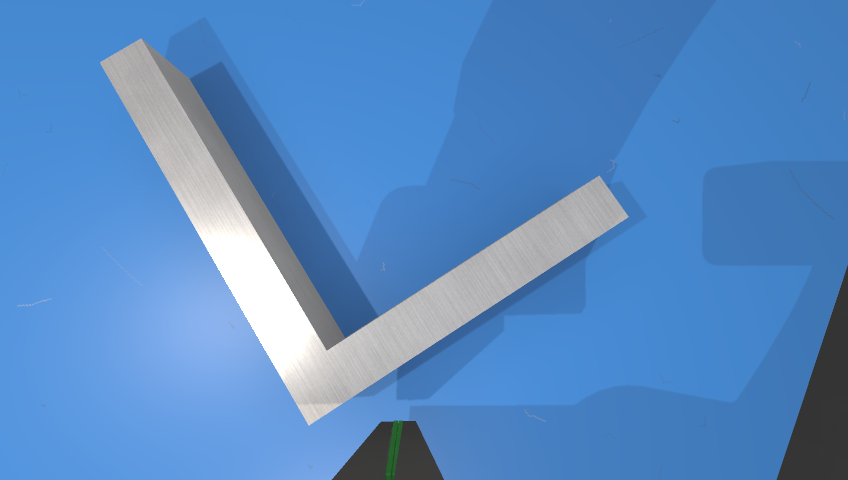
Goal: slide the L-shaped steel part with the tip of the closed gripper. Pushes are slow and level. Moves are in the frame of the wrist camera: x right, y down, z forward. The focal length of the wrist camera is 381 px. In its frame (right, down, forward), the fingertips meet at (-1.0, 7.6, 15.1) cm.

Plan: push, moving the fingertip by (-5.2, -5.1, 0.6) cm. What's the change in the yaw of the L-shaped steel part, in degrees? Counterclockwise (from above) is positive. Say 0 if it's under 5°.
-24

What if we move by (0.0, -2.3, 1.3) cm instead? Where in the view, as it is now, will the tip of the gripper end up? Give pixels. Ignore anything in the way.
(400, 362)

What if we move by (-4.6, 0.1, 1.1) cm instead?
(293, 422)

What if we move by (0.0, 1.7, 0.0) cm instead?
(398, 475)
